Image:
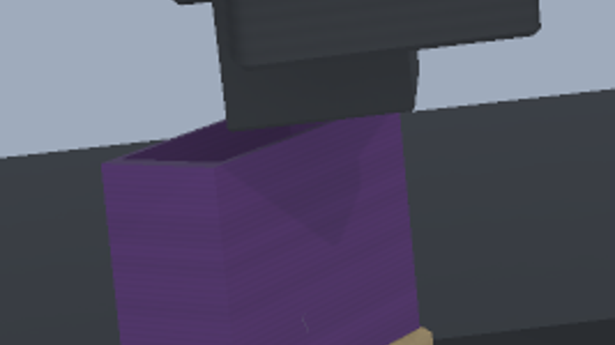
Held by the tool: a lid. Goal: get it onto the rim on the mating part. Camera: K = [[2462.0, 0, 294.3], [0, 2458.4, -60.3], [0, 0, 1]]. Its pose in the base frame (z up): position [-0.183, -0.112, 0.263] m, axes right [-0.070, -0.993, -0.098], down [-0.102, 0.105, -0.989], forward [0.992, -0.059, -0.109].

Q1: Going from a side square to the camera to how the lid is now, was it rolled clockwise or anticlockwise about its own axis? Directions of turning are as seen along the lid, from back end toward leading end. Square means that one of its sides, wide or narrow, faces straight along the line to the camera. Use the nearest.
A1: Clockwise
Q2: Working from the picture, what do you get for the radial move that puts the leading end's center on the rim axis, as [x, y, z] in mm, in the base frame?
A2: [-2.3, 7.0, 0.0]
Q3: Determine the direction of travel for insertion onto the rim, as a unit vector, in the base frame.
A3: [0.00, 0.00, -1.00]
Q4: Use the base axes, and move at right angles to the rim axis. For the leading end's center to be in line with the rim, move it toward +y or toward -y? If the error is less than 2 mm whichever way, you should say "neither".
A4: +y
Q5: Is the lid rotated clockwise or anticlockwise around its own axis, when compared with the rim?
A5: Anticlockwise
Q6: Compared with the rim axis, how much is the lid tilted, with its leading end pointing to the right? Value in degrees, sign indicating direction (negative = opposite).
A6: 1
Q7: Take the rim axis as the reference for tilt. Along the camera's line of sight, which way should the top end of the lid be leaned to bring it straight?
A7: Toward the camera
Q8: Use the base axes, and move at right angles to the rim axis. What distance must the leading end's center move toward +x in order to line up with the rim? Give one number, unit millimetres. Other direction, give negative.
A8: -2.3
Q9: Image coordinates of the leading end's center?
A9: [331, 99]
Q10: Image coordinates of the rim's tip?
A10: [255, 128]
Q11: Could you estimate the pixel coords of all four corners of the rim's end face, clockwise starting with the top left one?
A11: [100, 163], [291, 95], [398, 97], [213, 167]
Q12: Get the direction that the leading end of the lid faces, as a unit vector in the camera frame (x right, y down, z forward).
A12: [0.12, 0.99, 0.04]
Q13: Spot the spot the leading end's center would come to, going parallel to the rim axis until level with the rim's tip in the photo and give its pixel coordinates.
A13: [332, 115]
